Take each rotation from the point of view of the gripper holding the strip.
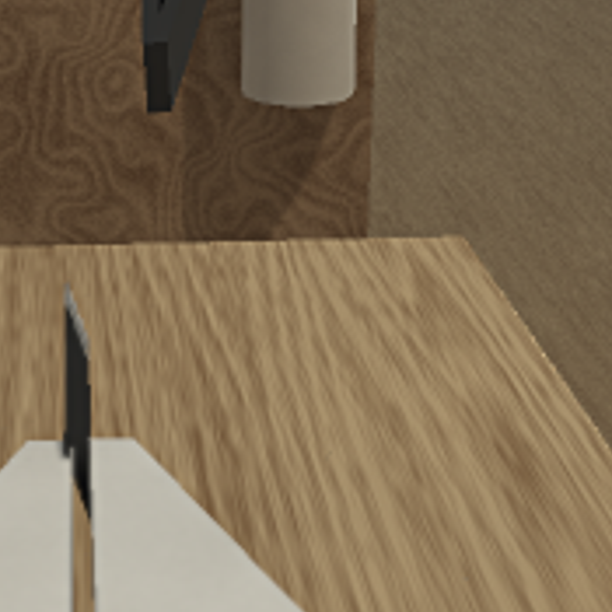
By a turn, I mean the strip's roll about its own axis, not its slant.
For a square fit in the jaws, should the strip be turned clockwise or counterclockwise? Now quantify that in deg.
clockwise, 19°
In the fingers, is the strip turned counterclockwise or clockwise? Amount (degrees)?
counterclockwise, 19°
